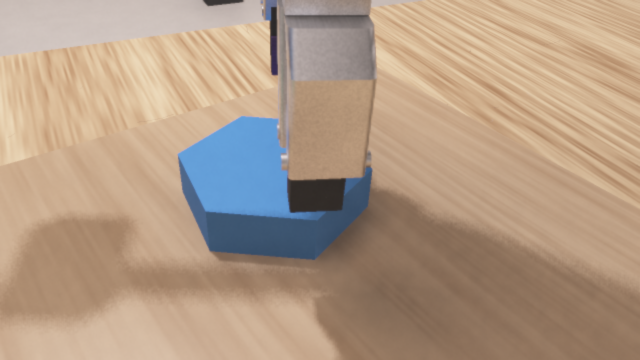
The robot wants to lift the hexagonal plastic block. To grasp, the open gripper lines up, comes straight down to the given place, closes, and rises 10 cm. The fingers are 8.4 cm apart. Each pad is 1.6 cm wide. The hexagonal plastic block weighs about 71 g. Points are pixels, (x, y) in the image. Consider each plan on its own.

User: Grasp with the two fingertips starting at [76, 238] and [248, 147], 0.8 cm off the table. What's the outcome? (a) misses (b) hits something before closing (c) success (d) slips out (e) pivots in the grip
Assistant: b

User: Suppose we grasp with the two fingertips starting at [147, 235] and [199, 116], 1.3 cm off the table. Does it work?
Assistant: No

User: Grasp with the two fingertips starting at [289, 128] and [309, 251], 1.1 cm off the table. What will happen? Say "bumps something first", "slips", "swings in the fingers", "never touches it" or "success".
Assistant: success

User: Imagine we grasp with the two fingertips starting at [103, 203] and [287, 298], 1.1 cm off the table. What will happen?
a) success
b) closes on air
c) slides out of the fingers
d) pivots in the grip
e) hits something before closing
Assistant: b

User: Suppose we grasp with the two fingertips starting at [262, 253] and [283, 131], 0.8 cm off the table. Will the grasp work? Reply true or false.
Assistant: true

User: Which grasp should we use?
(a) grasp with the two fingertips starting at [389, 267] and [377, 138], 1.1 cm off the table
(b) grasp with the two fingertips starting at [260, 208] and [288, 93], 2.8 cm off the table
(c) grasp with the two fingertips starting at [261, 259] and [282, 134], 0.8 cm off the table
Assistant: (c)

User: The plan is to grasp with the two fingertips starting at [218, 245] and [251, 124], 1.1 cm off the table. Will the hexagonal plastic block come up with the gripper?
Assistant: Yes.

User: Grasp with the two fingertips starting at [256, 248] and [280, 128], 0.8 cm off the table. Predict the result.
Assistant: It's held firmly, and lifts cleanly.

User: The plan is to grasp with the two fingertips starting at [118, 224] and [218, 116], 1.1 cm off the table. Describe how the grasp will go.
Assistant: A finger catches its edge, and pushes it aside.

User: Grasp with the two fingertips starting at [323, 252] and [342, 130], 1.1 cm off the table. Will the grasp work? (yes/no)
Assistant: yes
